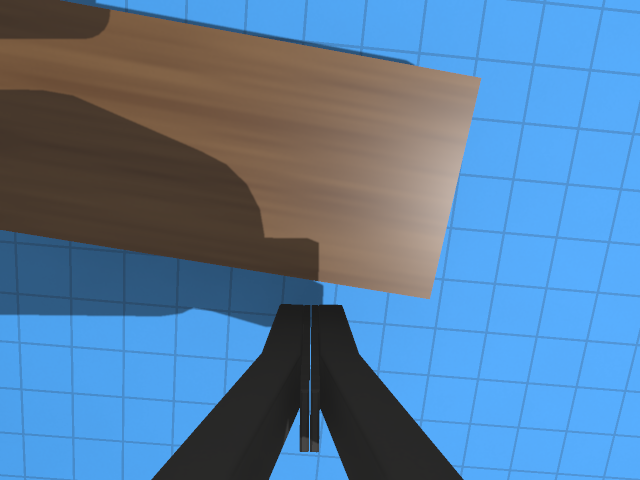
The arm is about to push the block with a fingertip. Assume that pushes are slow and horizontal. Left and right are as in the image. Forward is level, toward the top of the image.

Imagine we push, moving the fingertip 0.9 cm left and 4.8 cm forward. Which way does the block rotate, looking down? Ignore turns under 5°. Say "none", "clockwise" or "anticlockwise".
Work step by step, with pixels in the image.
The push goes from (310, 327) to (271, 137).
In the image, it goes mostly up.
The center of mass is at (235, 150).
The push's line passes right of the center of mass.
Pushing up, right of the center of mass, turns it counterclockwise.
Answer: anticlockwise

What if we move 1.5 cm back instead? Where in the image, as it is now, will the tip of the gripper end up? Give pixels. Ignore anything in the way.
(311, 382)
